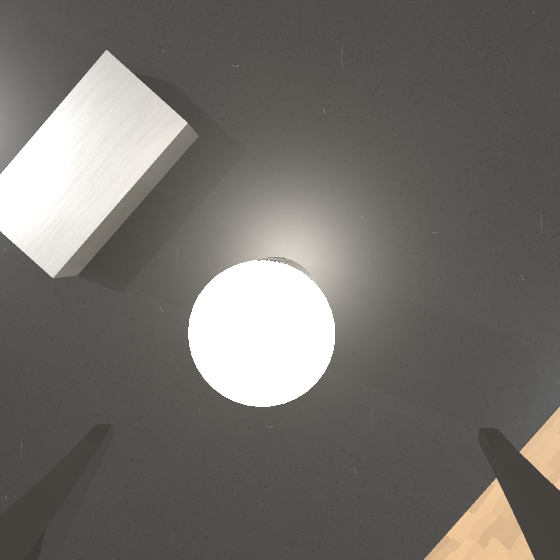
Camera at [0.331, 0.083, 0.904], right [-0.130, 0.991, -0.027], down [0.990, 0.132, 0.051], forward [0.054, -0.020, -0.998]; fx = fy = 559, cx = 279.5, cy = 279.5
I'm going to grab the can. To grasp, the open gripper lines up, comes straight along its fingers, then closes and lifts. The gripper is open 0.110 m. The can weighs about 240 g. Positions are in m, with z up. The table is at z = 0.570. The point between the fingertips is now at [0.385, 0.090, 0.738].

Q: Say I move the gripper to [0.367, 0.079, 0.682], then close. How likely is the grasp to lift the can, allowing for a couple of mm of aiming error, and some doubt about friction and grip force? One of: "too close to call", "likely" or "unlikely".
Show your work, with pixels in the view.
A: Open fingertips: [137, 337] and [413, 339]
Their height above the table: 0.112 m
Way in: clear.
The fingers overlap it by 0.023 m from their tips.
Width at the pads: 0.052 m
Once gripped, the pads press on it about 5° from head-on.
Weight: about 240 g
Center of mass: [269, 313]
The pads can hold that.
Answer: likely

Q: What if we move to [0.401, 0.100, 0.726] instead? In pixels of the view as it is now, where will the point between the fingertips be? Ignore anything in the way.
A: [319, 472]

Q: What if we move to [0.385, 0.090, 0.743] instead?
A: [294, 437]
